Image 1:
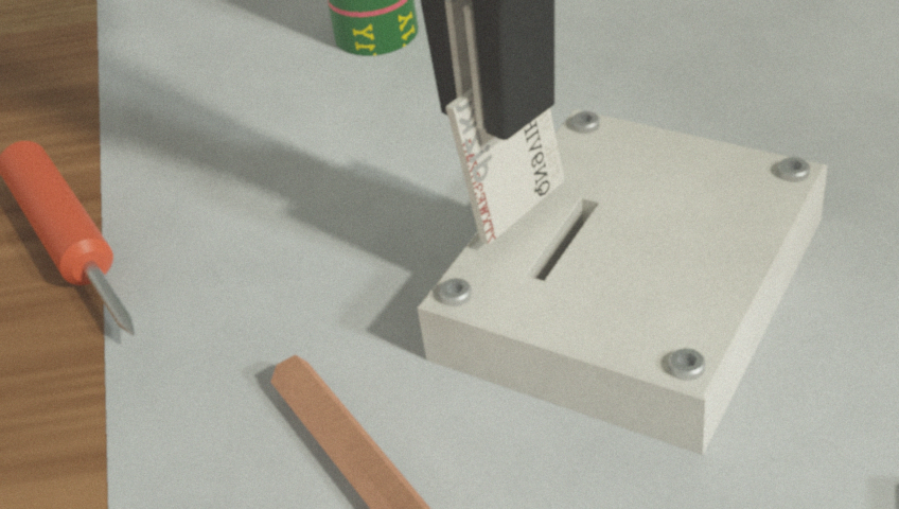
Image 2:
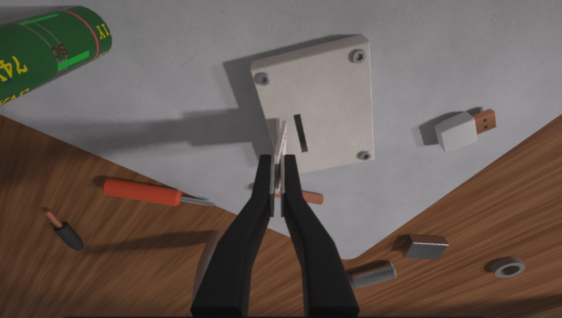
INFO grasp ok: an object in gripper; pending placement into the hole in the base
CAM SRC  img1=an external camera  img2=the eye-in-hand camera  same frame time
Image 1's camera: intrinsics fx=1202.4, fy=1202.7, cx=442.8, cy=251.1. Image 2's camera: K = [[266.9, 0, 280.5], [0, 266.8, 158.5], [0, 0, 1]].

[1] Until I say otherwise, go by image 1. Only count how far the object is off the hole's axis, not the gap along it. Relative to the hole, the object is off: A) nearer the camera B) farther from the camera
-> B
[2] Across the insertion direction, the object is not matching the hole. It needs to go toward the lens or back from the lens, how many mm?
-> Toward the lens, 5.5 mm.
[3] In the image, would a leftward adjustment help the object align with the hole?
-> No
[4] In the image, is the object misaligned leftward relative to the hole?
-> Yes
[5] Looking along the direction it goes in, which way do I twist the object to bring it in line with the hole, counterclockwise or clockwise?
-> Twist it 13° counterclockwise.
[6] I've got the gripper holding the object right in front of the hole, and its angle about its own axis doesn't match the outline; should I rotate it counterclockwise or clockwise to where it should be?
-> Rotate it 13° counterclockwise.
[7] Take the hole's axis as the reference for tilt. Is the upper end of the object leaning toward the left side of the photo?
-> Yes
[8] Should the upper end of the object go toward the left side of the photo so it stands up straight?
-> No
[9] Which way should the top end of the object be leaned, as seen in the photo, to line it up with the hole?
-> Right
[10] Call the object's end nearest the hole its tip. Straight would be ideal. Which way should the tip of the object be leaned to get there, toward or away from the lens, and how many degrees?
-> Away from the lens, 4°
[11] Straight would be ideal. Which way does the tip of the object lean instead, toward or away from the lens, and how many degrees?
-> Toward the lens, 4°
